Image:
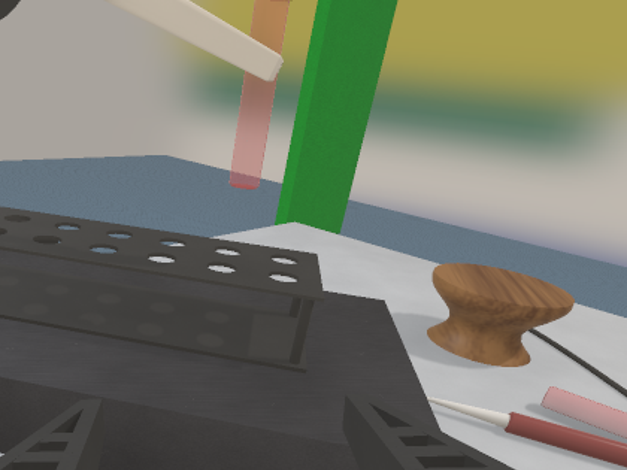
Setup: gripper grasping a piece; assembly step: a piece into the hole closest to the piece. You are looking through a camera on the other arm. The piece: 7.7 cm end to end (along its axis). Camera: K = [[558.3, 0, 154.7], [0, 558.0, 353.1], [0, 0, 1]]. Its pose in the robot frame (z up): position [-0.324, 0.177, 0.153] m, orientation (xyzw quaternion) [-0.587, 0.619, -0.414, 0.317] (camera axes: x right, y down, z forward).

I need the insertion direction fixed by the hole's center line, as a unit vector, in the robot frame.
[0.00, 0.00, -1.00]

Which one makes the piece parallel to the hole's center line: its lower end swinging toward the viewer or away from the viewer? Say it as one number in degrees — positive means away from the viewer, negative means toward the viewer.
0

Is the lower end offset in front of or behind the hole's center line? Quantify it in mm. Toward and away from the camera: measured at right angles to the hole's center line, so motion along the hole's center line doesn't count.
Hard to tell from this view: somewhere between 2.0 mm in front and 8.0 mm behind. I'd look again from closer, or from another side.

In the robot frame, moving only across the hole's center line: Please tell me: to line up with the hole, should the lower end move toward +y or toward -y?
+y

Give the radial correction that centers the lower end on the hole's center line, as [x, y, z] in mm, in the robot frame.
[1.4, 3.7, 0.0]

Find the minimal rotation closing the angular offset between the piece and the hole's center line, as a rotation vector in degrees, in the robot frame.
[1, 0, 0]
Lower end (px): [243, 186]
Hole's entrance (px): [221, 266]
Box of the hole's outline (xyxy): [206, 261, 237, 272]
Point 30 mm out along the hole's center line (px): [232, 200]
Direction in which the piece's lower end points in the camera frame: [-0.08, 0.89, 0.45]
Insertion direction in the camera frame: [-0.09, 0.89, 0.46]
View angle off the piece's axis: 80 degrees
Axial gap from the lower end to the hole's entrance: 36.7 mm
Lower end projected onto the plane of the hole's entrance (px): [230, 268]
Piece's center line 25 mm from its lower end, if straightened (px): [253, 123]
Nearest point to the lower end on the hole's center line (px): [234, 185]
